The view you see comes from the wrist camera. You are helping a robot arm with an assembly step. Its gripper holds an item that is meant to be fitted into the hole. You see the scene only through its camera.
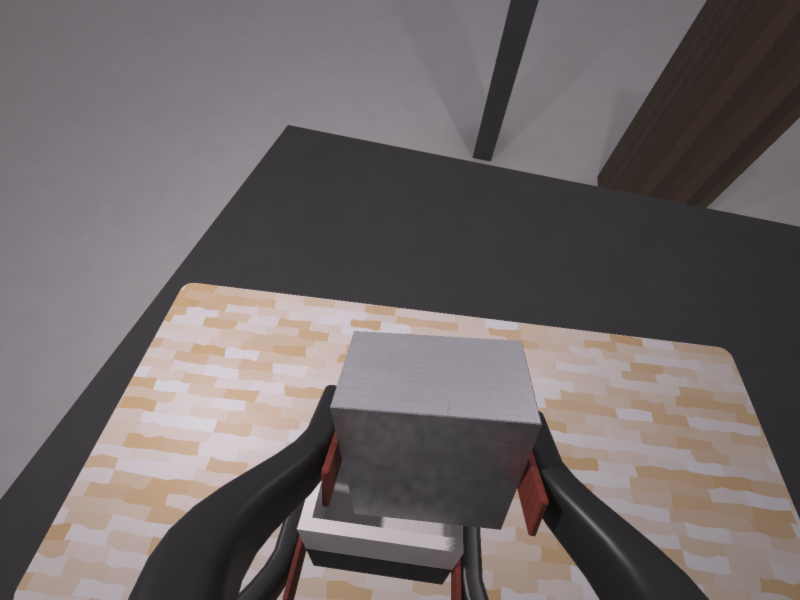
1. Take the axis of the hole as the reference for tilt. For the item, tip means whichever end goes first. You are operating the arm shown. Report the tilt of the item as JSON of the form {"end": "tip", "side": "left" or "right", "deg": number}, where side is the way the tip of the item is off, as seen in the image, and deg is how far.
{"end": "tip", "side": "right", "deg": 5}

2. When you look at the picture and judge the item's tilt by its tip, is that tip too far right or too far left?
The tip is too far right.

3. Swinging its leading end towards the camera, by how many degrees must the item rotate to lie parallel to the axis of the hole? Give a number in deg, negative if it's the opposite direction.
-4

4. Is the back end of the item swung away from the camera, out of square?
Yes

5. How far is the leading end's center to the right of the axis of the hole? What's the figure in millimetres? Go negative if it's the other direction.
+13

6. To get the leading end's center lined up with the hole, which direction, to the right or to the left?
left

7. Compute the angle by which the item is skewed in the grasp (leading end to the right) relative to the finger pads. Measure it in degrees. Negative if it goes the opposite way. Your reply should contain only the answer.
+5
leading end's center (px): (428, 481)
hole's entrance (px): (386, 485)
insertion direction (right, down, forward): [-0.06, 0.74, 0.67]
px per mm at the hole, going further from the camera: 3.1
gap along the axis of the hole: 8 mm
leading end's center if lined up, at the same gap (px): (387, 475)
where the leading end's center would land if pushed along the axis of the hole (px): (425, 490)
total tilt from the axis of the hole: 6°
